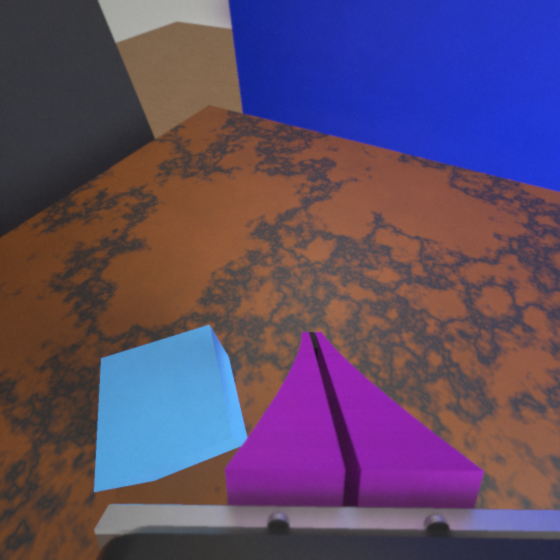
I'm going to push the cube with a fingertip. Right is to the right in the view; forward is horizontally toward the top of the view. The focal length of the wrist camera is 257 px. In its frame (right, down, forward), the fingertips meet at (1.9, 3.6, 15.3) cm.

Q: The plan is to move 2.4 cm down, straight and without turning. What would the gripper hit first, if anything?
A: Nothing

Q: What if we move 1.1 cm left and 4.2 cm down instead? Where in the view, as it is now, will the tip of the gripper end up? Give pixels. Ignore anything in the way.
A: (290, 361)

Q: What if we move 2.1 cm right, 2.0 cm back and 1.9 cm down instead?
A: (344, 382)

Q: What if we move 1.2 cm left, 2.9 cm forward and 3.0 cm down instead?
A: (288, 318)
